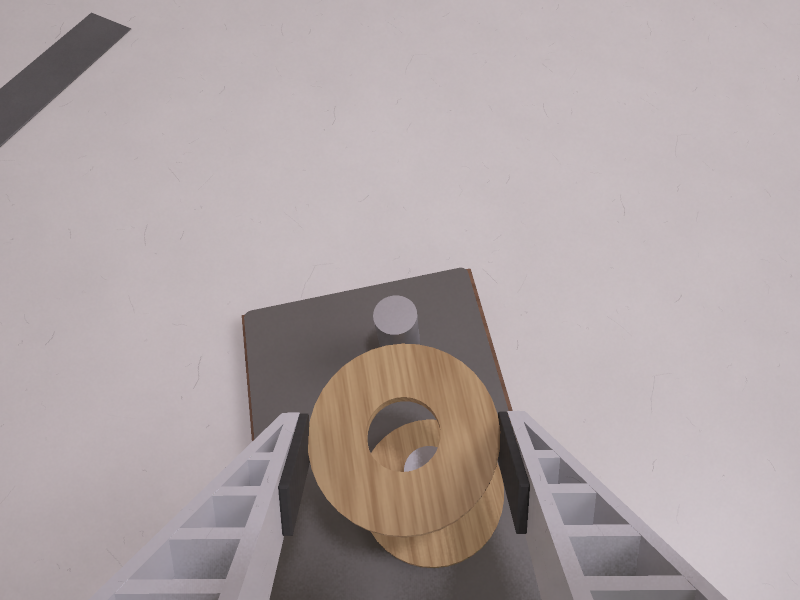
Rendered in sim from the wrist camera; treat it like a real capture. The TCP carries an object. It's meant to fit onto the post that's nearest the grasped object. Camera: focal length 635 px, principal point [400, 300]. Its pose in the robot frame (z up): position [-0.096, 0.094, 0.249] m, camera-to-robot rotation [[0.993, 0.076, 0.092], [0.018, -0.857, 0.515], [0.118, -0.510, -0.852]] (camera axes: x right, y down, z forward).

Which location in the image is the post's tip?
[429, 470]
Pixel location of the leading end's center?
[404, 437]
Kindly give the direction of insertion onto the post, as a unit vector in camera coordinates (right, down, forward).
[0.07, 0.48, 0.87]
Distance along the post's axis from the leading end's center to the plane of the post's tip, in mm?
Unclear when looking along the axis: about 21 to 43 mm. A look from the side would settle it.
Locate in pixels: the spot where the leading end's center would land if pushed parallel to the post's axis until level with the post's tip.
[411, 469]
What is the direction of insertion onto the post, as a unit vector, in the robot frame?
[0.19, 0.04, -0.98]
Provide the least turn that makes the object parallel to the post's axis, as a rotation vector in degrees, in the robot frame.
[-3, 1, -1]
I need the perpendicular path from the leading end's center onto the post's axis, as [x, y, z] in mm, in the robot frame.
[5.6, -0.5, 1.0]
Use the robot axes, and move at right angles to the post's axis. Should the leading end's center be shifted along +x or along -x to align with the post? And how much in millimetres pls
5.6 mm +x
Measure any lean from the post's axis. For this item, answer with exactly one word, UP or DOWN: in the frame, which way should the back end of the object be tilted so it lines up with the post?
UP
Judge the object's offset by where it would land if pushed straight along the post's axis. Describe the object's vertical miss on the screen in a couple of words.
Too far up
